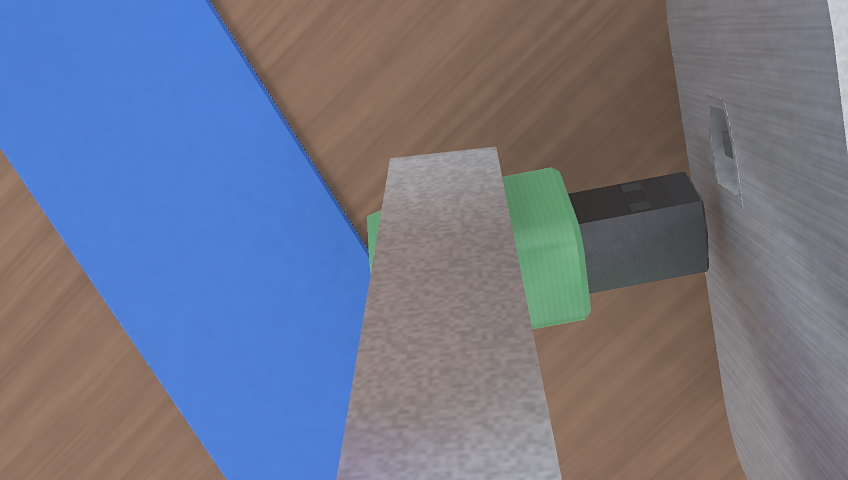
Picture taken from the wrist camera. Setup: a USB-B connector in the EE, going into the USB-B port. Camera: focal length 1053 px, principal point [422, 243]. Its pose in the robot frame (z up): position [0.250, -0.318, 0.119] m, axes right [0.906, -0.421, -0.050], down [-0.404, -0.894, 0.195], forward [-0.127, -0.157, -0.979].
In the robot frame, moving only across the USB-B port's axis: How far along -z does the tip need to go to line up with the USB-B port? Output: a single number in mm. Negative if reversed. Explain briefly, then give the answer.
Move toward the bottom of the picture ≈ -5.9 mm, along [-0.23, -0.96, 0.18]
Move to the far side ≈ -6.9 mm, along [-0.04, -0.17, -0.98]
z: -5.9 × 0.18 + -6.9 × -0.98 = 5.7 mm
=> -5.7

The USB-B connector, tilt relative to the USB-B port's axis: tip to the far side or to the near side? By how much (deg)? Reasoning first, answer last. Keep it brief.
Tip at [696, 217]
10 mm back along its center line: [594, 236]
If it were straight, that would be at [593, 236]
The difference has a component of 0.4 px to the near side
At about 0.82 px/mm, that's 0.4 / 0.82 = 0.5 mm
Its rear end leans asin(0.5 / 10) = 3° that way, so its tip points to the far side
=> Far side, 3°

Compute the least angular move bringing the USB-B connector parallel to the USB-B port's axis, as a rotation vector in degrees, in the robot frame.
[-1, -3, 0]

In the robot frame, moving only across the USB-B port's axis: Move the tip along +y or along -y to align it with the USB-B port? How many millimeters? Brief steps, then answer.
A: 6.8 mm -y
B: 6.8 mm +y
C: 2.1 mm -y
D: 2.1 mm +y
Move toward the bottom of the picture ≈ -5.9 mm, along [-0.23, -0.96, 0.18]
Move to the far side ≈ -6.9 mm, along [-0.04, -0.17, -0.98]
y: -5.9 × -0.96 + -6.9 × -0.17 = 6.8 mm
=> B

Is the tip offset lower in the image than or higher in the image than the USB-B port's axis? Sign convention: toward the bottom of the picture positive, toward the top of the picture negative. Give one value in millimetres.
5.9

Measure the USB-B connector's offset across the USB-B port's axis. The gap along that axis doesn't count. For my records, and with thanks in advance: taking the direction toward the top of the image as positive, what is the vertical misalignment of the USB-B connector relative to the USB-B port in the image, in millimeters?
-5.9 mm

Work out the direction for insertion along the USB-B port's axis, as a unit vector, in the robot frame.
[0.97, -0.24, 0.00]

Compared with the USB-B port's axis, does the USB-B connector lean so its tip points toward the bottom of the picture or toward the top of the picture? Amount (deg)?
0°

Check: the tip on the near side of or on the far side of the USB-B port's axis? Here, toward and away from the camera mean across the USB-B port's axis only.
Far side

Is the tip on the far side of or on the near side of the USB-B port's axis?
Far side

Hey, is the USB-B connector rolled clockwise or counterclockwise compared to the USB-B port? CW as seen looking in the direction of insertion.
Clockwise

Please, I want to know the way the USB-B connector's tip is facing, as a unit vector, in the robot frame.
[0.97, -0.24, -0.05]
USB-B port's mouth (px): [722, 148]
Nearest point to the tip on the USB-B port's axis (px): [698, 153]
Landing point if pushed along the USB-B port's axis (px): [719, 213]
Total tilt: 3°
